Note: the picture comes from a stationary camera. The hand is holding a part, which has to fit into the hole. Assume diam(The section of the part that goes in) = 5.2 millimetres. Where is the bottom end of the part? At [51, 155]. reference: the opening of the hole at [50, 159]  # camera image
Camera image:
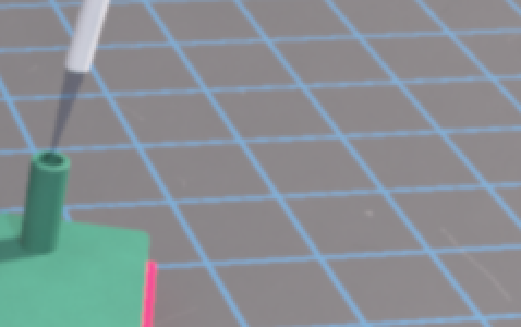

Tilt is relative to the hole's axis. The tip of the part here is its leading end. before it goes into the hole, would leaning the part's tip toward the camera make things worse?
yes
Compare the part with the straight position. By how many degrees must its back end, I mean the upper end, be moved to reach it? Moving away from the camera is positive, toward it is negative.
-7°
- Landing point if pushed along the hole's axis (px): [50, 159]
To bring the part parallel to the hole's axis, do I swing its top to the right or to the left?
Left
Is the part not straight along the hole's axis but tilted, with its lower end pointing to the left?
Yes
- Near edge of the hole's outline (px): [49, 166]
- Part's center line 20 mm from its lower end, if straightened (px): [60, 89]
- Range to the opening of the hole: 51.2 cm
